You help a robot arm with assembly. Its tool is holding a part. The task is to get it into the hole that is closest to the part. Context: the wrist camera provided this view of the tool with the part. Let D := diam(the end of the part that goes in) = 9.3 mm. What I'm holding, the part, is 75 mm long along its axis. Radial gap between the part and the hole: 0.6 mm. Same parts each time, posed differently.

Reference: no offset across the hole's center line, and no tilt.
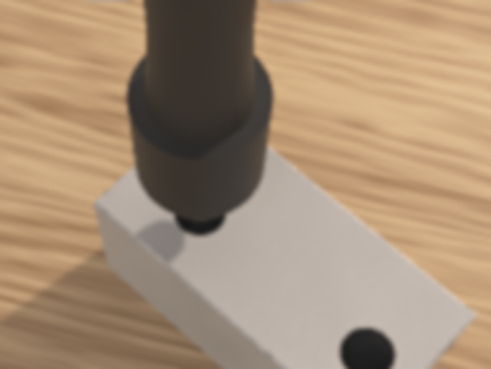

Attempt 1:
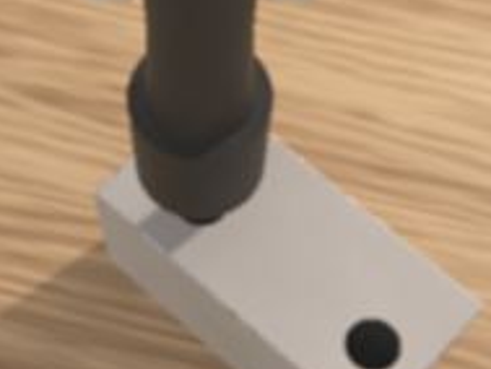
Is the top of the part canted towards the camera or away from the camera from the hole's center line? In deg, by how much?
0 degrees

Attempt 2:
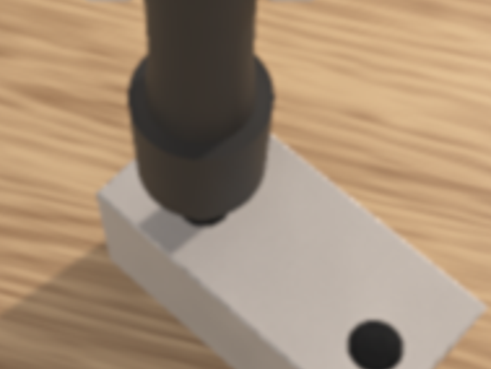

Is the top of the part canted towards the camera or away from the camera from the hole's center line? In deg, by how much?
0 degrees

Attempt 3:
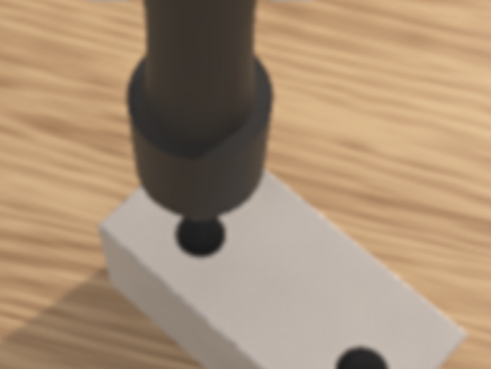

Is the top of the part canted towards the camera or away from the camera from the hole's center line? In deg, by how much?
0 degrees

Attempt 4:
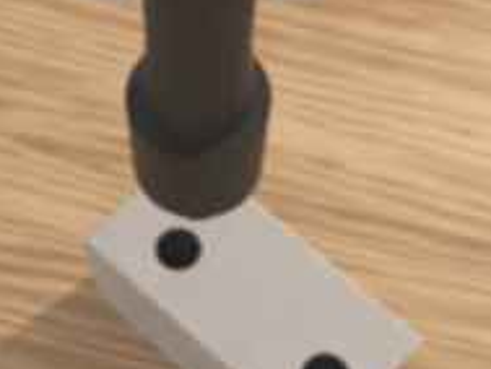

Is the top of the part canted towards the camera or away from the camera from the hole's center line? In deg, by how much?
0 degrees

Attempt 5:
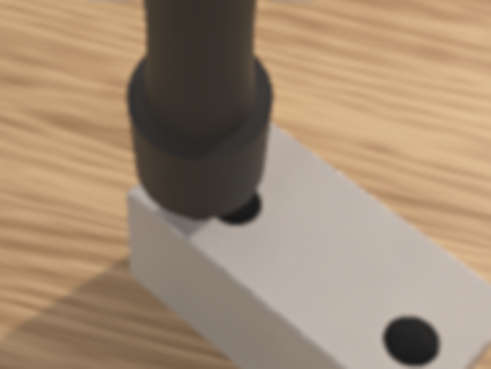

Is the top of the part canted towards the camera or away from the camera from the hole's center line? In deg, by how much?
towards, 8 degrees
